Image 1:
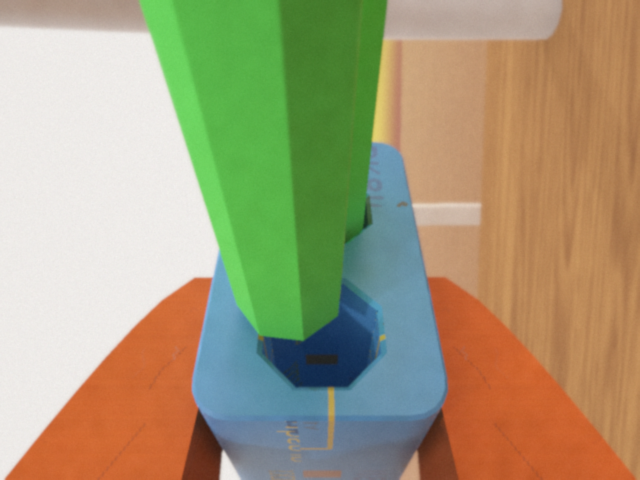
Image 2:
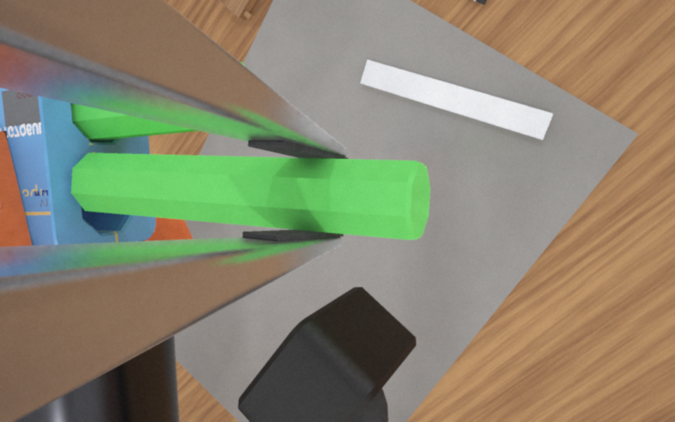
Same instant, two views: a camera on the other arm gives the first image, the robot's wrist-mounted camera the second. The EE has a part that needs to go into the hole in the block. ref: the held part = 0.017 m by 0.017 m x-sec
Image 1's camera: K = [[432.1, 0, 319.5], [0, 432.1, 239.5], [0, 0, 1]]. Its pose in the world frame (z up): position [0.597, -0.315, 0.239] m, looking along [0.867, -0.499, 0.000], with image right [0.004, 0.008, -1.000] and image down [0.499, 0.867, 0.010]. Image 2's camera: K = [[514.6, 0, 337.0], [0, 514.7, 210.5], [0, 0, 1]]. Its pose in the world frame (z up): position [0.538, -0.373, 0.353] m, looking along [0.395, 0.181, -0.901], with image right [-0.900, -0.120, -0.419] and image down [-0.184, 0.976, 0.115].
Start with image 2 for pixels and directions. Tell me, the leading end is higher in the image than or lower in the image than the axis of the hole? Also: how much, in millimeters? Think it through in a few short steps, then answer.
Leading end at (94,182), hole at (109,201)
Gap along the axis ≈ 0.7 mm
Pushed straight in, it lands at (93,182)
Its miss has a component of 19.8 px toward the top of the picture
Scale that way ≈ 3.28 px/mm
Offset = 19.8 / 3.28 = 6.0 mm
So: 6.0 mm higher
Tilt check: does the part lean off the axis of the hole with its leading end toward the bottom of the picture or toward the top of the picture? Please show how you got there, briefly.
Leading end at (94,182)
50 mm back along its center line: (232,190)
If it were straight, that would be at (232,176)
The difference has a component of 14.3 px toward the bottom of the picture
At about 3.86 px/mm, that's 14.3 / 3.86 = 3.7 mm
Its tail end leans asin(3.7 / 50) = 4° that way, so its leading end points toward the top of the picture
So: Up
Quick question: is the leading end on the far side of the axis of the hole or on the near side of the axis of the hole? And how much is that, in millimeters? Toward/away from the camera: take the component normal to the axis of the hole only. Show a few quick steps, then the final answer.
Image 2: leading end at (94,182), hole at (109,201)
Image 1: leading end at (290,294), hole at (321,328)
Let g be the gap along the axis, d the offset away from image 2's camera, and s the offset downward in image 2
s ≈ -6.0 mm
In image 2 it looks -3.8 mm out along the axis: 0.66 g + 0.75 d + 0.02 s = -3.8
In image 1 it looks -5.4 mm across the axis (right is positive): 1.0 d - 0.04 s = -5.4
Solving: g = 0.8 mm, d = -5.6 mm
So: 5.6 mm to the near side
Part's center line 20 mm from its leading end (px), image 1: (282,220)
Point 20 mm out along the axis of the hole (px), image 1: (322,250)
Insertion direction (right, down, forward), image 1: [0.00, 0.66, 0.75]
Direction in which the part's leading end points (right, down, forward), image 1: [0.00, 0.60, 0.80]
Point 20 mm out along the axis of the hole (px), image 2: (158,200)
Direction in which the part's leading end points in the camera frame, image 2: [-0.91, -0.06, 0.41]
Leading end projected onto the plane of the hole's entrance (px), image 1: (290,296)
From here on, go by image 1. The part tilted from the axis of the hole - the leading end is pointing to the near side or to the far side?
Far side
